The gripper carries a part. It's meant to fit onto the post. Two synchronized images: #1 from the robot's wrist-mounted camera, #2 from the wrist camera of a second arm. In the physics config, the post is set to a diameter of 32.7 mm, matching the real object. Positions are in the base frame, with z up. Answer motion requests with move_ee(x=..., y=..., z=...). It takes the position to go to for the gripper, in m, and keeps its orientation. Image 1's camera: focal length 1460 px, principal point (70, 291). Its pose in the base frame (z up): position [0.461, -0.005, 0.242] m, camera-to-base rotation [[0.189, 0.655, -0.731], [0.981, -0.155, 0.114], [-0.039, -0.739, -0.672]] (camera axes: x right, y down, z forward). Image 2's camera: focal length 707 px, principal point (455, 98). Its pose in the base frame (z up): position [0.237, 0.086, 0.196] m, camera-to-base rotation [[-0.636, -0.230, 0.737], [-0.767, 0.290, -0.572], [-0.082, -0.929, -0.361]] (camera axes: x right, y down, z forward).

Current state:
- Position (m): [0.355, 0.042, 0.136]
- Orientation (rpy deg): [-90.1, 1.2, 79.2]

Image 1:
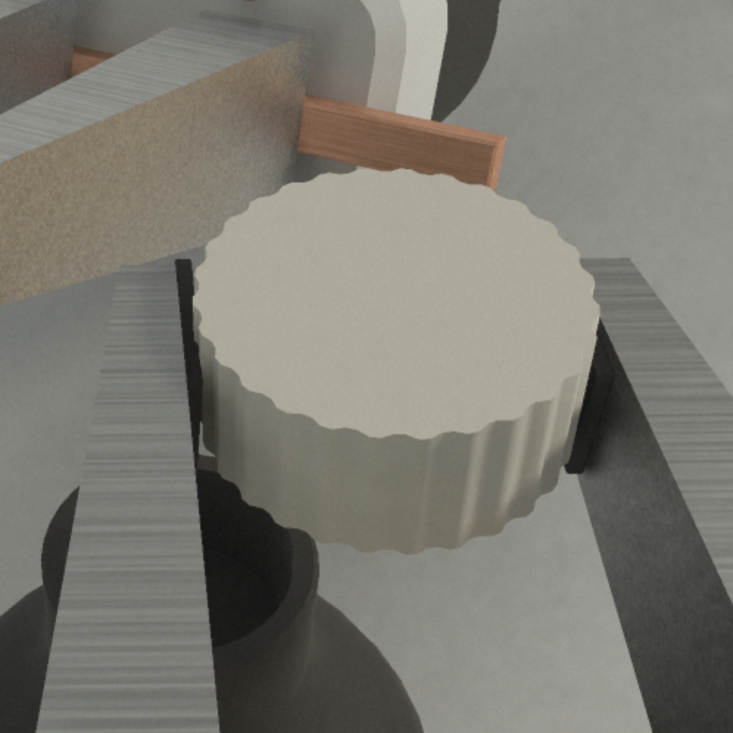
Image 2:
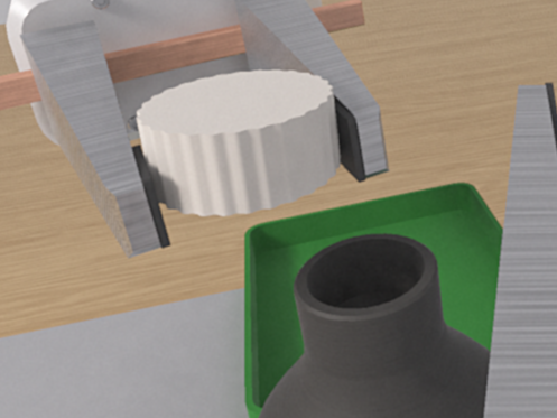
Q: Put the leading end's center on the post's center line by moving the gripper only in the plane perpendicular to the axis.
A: move_ee(x=0.347, y=0.023, z=0.136)

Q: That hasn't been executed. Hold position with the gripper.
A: move_ee(x=0.355, y=0.042, z=0.136)

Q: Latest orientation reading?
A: [-90.1, 1.2, 79.2]
